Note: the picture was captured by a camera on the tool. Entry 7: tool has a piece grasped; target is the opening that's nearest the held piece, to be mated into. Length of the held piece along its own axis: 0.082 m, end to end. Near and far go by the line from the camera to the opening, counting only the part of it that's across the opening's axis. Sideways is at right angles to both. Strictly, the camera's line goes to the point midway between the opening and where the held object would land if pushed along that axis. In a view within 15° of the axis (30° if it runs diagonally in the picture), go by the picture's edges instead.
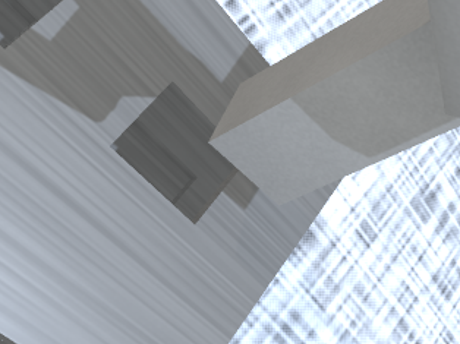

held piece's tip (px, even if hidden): [257, 146]
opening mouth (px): [183, 153]
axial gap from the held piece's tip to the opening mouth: 10.7 mm
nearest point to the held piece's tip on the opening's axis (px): [213, 141]
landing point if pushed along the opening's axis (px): [226, 157]
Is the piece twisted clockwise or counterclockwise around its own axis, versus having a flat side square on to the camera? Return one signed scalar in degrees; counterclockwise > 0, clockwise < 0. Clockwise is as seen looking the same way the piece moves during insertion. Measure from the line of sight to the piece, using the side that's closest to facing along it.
+24
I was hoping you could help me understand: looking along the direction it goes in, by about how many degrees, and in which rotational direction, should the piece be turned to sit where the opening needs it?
6° clockwise
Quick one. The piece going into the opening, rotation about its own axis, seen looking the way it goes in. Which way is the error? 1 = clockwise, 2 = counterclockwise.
2
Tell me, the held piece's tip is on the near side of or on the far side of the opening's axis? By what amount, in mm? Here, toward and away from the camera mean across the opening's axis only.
8.3 mm to the far side
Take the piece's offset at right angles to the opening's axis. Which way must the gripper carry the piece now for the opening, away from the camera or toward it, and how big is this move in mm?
Toward the camera, 8.3 mm.
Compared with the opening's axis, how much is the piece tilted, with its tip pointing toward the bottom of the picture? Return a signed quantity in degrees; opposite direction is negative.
+5
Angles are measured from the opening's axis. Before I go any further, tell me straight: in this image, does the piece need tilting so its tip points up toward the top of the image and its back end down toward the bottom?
Yes
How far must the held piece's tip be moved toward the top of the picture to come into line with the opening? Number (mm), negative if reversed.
+3.4
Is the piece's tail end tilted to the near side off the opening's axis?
no
